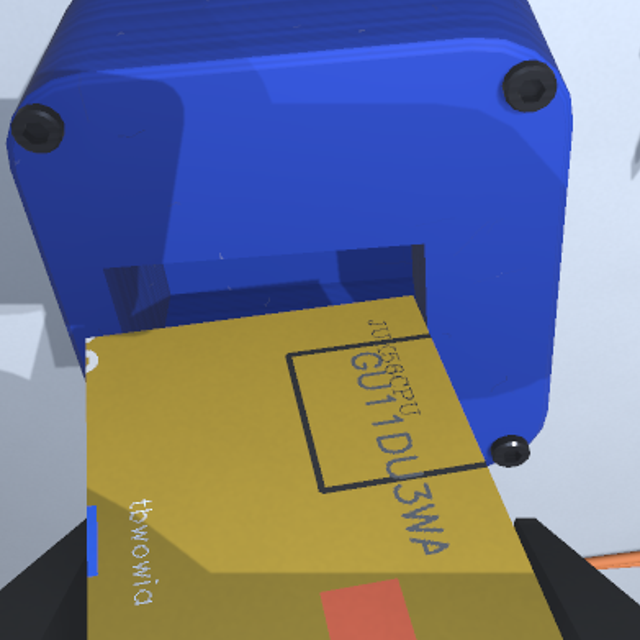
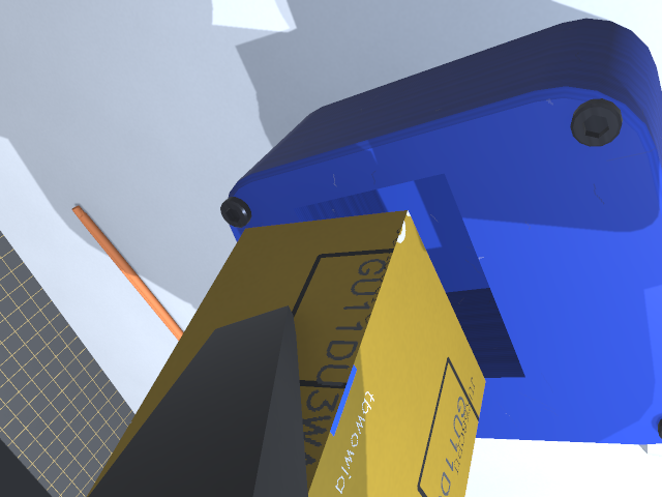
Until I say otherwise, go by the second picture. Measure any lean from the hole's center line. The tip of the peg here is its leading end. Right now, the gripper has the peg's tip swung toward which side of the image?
Left

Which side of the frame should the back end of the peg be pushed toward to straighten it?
Left

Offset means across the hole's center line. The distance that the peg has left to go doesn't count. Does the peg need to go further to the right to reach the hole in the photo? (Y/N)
Y

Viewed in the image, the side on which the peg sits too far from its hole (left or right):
Left

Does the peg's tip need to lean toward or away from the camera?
It needs to lean away from the camera.

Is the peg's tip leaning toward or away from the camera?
It's leaning toward the camera.

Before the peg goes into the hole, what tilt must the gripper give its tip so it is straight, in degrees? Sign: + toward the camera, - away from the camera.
-9°

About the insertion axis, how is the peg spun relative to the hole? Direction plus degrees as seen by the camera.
CW 6°
